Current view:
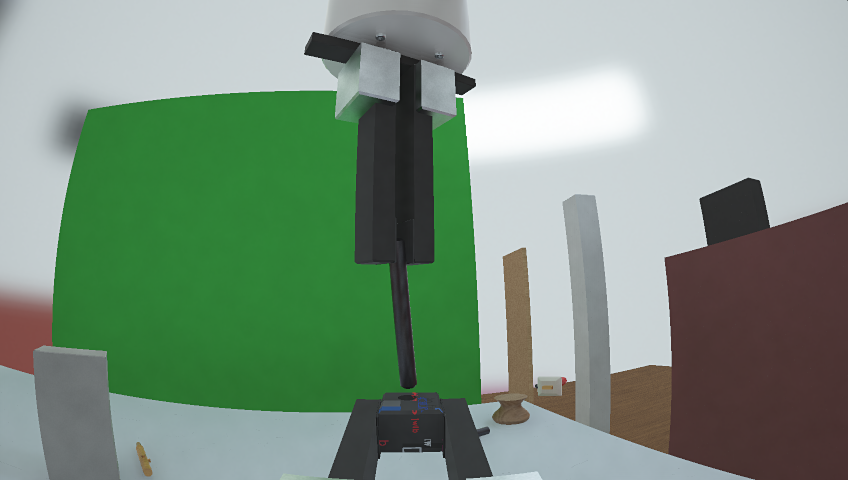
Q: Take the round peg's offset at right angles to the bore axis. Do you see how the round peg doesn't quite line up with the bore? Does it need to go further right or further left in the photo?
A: It needs to go further left.

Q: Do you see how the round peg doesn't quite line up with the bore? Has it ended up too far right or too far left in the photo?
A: It's ended up too far right.

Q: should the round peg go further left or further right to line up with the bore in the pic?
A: further left

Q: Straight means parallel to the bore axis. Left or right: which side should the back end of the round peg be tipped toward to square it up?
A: Right

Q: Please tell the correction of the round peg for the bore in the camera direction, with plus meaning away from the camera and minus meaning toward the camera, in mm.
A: -3.3 mm

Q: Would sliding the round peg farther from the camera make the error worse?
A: Yes

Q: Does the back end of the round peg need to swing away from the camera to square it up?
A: Yes

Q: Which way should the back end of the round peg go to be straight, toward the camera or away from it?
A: Away from the camera, by 3°.

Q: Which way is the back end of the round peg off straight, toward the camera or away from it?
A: Toward the camera, by 3°.
